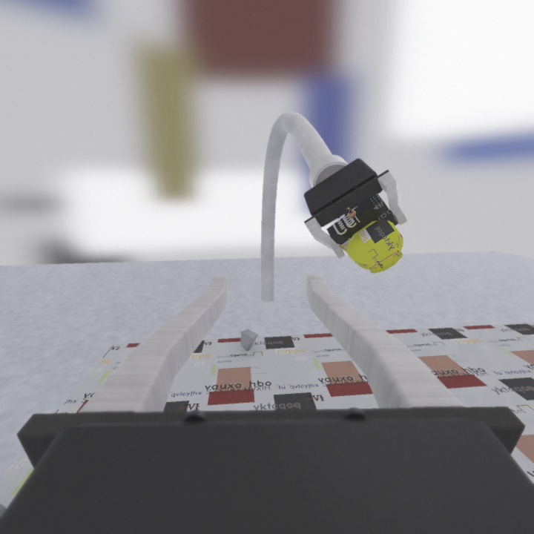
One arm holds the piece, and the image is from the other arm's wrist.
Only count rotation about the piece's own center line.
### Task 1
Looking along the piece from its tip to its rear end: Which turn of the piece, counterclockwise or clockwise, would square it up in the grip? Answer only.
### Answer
clockwise
